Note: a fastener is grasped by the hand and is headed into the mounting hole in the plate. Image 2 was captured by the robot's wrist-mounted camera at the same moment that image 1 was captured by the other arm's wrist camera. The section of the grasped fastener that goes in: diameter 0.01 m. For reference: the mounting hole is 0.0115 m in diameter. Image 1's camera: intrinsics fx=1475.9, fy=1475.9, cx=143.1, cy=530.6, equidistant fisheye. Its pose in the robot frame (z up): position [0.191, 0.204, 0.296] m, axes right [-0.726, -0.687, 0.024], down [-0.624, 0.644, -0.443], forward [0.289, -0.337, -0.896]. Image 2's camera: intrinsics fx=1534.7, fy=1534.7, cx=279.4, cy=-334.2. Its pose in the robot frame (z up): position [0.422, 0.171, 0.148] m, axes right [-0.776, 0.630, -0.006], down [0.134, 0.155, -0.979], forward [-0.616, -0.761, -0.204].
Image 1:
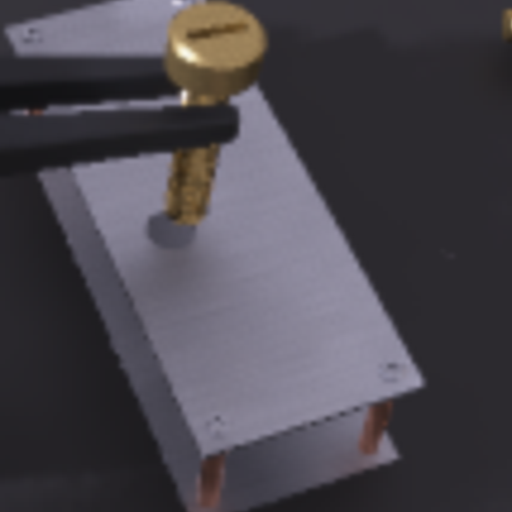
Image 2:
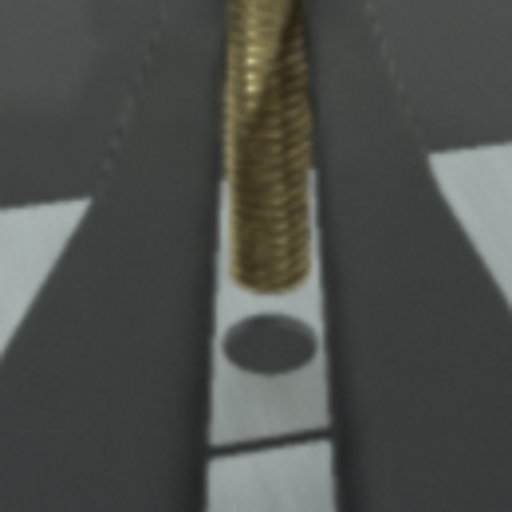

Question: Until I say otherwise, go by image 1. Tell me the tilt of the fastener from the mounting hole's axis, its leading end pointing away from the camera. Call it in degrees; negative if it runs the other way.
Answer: -1
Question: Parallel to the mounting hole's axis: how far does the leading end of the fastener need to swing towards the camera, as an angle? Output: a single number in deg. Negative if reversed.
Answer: -1
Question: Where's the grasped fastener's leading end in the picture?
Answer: (185, 209)
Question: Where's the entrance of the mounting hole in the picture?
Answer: (171, 229)
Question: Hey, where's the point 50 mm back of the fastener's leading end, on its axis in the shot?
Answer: (214, 48)
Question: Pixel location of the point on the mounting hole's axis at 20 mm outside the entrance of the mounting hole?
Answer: (174, 172)
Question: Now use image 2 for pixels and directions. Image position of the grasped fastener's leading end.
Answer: (270, 275)
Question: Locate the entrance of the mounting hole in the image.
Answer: (270, 343)
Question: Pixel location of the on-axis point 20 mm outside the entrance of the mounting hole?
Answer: (269, 187)
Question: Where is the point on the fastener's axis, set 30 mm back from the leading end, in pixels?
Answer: (266, 30)
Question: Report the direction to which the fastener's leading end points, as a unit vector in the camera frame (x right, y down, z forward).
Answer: [0.01, 0.99, 0.14]
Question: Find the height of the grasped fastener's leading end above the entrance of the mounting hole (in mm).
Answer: 6.9 mm
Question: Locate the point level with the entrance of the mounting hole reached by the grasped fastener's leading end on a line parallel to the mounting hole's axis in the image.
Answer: (270, 327)
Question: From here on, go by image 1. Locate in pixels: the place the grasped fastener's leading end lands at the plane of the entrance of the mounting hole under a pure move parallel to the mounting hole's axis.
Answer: (184, 228)
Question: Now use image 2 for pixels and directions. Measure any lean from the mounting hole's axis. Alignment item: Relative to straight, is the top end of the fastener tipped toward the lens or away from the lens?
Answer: The top end is tipped 4° away from the lens.
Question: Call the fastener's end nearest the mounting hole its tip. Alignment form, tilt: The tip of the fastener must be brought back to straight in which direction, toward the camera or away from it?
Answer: The tip must be brought back 4° away from the camera.
